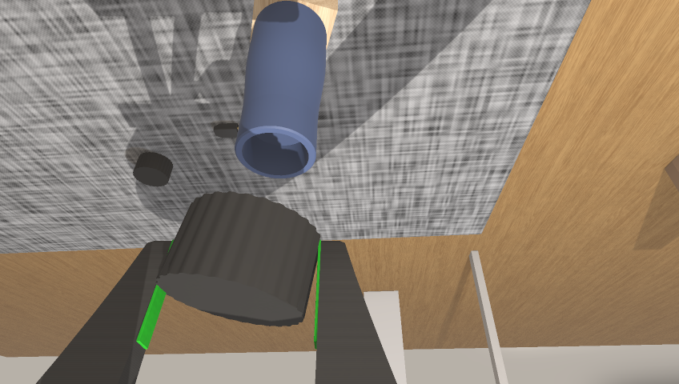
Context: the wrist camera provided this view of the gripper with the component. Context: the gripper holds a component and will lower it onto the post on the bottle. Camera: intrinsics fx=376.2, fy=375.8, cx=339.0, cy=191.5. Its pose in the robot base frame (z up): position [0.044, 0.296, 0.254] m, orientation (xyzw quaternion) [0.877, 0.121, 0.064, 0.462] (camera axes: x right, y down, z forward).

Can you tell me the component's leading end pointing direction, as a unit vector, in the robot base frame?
[0.16, 0.06, -0.98]
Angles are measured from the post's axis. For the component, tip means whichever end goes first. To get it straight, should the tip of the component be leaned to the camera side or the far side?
Lean it 3° to the far side.
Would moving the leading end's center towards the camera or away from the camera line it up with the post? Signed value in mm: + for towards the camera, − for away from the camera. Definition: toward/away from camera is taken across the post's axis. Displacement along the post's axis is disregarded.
-21.7
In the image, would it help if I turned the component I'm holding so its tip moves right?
No
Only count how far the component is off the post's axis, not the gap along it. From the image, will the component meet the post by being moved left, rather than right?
No
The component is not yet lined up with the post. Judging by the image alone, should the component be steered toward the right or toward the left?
Toward the right
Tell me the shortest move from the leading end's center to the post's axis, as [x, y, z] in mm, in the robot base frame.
[3.8, -21.6, 0.0]
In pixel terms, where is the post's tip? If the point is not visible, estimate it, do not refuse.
(275,155)
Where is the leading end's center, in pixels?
(256,229)
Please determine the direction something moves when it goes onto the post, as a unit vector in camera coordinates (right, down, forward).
[0.00, -0.82, 0.57]
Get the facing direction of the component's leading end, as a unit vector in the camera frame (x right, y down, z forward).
[0.17, -0.82, 0.55]
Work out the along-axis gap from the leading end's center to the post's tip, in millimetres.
43.3
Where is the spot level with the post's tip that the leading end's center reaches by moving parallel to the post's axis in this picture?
(273,112)
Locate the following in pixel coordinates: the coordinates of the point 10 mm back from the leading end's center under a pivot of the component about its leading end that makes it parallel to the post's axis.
(251,265)
